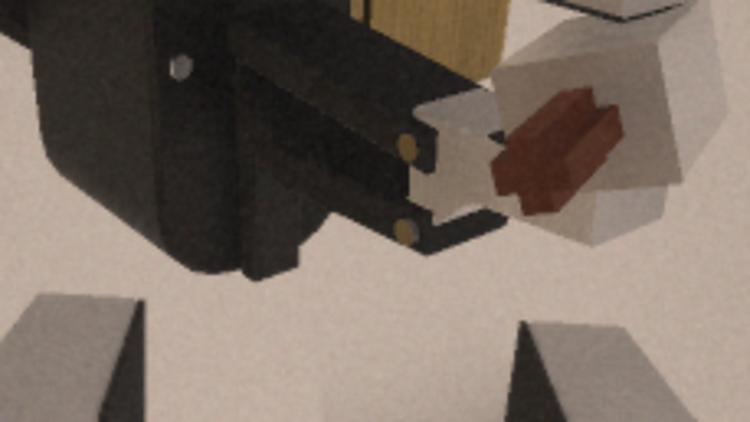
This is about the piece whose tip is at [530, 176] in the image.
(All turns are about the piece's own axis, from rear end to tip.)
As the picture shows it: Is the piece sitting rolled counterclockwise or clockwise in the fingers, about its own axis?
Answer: Counterclockwise

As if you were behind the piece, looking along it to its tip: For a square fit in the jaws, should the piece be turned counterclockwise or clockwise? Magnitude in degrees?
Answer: 19° counterclockwise
